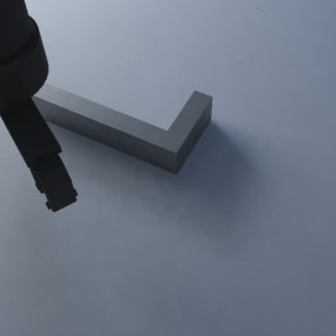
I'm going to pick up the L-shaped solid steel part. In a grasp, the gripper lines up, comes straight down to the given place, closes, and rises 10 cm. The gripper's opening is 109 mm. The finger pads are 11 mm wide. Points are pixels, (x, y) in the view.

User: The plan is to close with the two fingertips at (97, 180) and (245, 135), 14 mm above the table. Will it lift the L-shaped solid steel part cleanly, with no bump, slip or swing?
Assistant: No.
